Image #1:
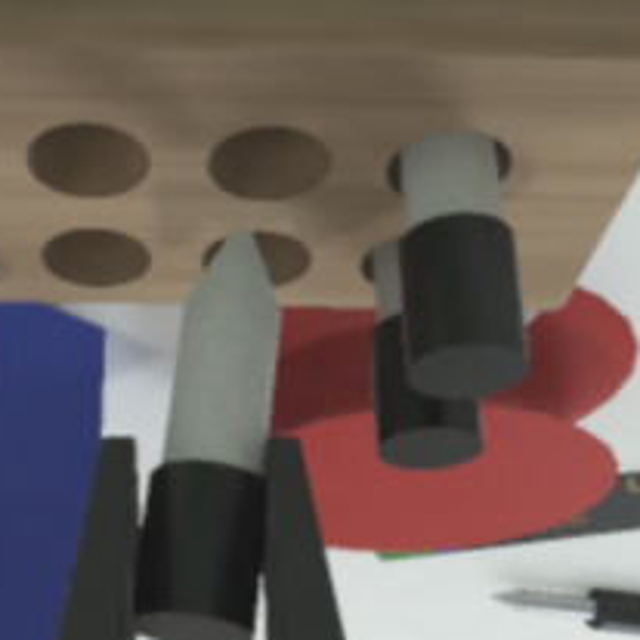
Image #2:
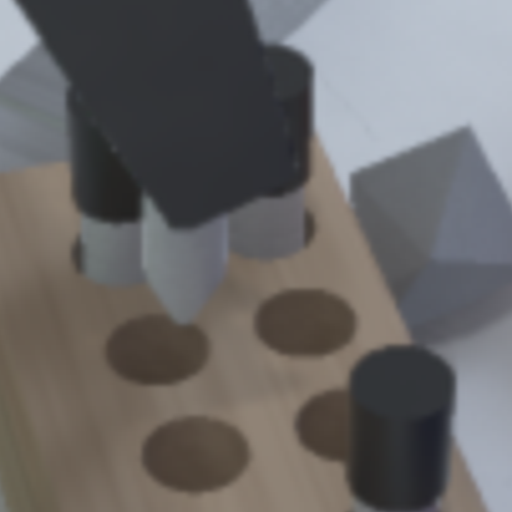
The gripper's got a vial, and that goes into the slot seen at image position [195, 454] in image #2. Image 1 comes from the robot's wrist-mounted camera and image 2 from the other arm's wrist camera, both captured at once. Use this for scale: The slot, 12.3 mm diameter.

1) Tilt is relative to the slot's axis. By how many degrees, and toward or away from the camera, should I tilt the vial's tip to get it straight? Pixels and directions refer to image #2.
7 degrees, toward the camera.
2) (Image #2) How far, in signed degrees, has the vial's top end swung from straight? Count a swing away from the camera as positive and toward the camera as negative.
-7°
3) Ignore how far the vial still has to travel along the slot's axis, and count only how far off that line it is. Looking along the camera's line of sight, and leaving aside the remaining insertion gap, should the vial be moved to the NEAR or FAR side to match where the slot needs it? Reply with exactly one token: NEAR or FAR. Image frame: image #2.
NEAR
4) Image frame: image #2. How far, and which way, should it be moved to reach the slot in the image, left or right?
1.0 mm right
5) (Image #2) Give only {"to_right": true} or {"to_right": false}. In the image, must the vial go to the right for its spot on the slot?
{"to_right": true}
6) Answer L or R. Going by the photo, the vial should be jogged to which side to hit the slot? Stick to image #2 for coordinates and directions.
R
